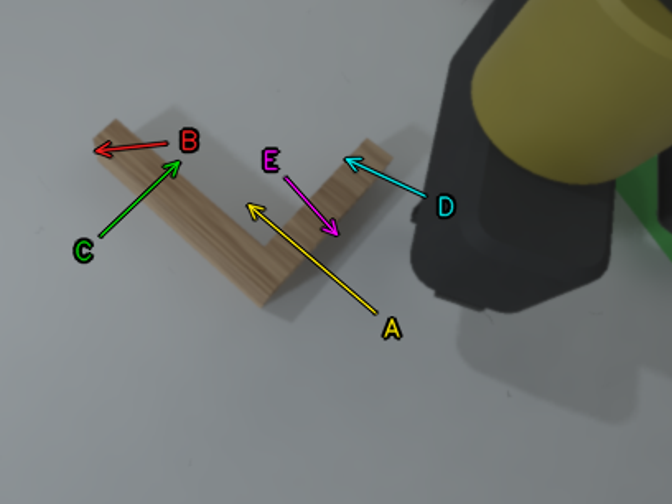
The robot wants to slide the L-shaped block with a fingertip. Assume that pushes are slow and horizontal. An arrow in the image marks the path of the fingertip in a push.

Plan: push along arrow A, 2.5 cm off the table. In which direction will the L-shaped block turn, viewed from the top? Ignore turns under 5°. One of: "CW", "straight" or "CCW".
straight
